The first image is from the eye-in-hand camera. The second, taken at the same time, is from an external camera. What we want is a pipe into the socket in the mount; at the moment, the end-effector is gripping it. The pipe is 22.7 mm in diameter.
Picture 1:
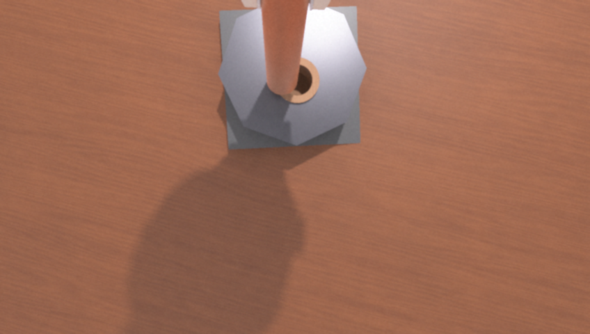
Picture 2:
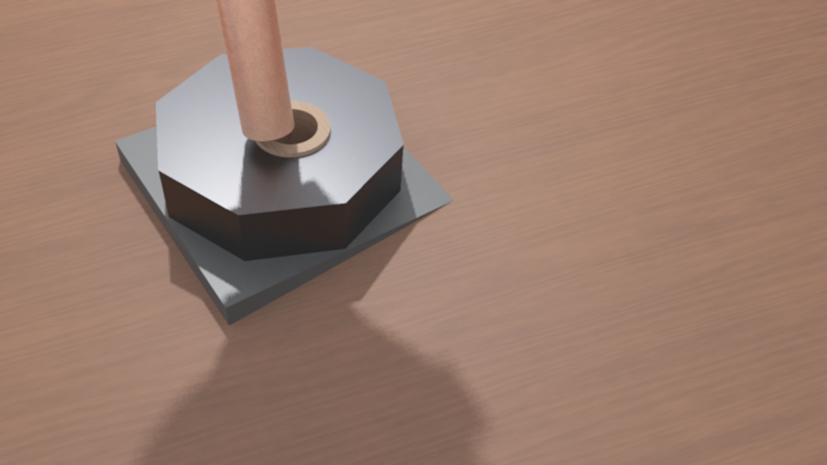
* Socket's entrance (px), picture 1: [297, 80]
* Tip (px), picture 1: [282, 80]
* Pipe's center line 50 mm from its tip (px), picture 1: [283, 43]
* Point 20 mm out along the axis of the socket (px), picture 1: [298, 74]
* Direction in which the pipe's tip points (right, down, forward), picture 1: [-0.06, 0.15, 0.99]
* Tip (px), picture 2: [268, 127]
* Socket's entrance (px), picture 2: [291, 126]
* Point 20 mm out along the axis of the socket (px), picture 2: [289, 91]
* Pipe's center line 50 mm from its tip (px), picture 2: [249, 18]
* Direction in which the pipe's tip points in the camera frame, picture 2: [0.06, 0.81, 0.59]
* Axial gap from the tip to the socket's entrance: 5 mm
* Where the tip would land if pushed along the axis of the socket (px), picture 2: [269, 136]
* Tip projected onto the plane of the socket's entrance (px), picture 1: [282, 81]

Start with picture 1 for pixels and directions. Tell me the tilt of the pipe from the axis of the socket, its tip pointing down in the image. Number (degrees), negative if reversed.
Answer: 14

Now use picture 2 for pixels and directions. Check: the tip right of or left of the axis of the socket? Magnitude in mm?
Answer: Left, 10 mm

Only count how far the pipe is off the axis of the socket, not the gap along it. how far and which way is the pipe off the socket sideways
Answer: 10 mm left
